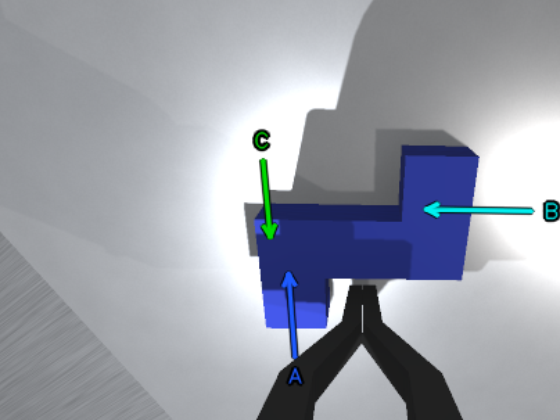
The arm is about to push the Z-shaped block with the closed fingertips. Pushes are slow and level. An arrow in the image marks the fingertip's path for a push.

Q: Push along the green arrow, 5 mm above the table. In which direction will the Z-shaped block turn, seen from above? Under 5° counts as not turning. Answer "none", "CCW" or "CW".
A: CCW

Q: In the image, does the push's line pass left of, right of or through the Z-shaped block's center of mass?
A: Left of it

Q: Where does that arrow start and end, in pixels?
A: From (263, 160) to (270, 236)
